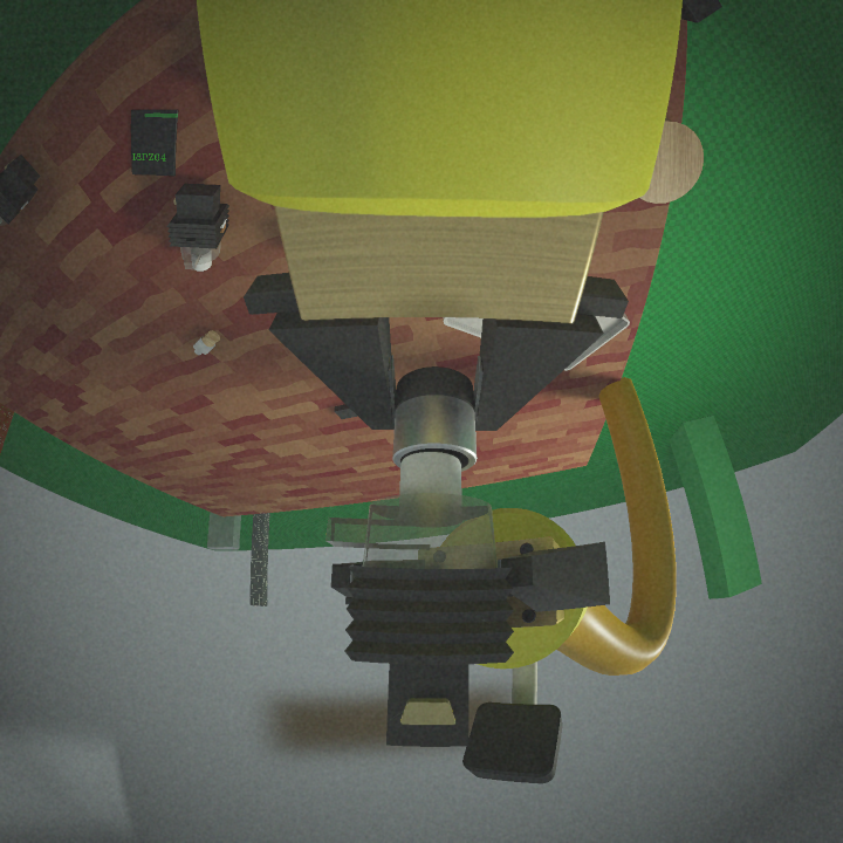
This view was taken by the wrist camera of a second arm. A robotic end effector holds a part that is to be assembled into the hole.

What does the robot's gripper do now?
Move the part 1 mm right. Then push it straight in.

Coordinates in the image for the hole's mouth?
(434, 461)

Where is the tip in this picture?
(430, 462)

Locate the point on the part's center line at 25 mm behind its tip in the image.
(430, 554)

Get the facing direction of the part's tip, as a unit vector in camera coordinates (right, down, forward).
[0.02, -0.89, 0.46]

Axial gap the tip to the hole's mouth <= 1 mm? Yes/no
Yes

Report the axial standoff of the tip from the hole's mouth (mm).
0 mm

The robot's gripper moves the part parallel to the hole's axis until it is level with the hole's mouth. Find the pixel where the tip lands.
(430, 462)

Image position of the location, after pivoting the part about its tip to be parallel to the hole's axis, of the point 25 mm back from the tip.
(429, 554)

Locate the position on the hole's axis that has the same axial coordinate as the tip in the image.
(434, 462)
